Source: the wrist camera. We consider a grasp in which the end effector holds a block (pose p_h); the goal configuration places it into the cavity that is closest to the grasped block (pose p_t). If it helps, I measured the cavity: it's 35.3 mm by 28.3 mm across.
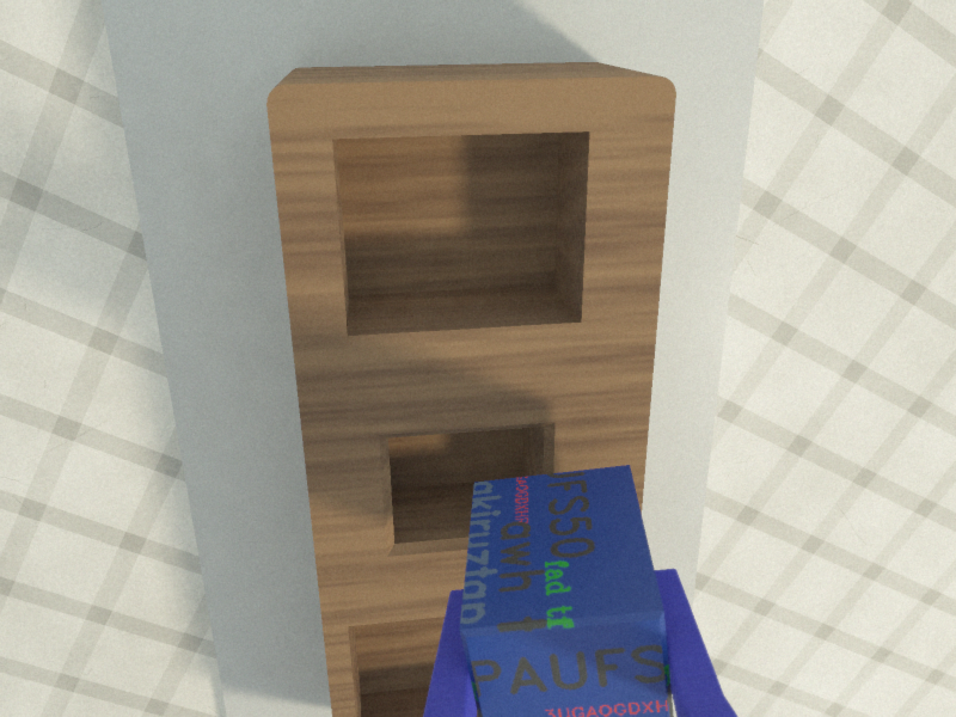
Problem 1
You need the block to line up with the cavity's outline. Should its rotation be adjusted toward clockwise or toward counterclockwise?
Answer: It should be adjusted toward clockwise.
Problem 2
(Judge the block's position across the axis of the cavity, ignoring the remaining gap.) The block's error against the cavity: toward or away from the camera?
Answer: Away
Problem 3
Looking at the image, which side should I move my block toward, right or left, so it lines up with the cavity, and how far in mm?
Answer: Left, 17 mm
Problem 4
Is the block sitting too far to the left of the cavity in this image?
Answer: No
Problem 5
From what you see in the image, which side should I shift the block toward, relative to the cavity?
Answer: The left
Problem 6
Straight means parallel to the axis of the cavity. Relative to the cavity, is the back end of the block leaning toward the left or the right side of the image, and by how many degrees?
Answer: Toward the left side, 10 degrees
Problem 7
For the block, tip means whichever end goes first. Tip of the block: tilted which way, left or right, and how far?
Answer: 10° to the right
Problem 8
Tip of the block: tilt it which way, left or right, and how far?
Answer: 10° to the left
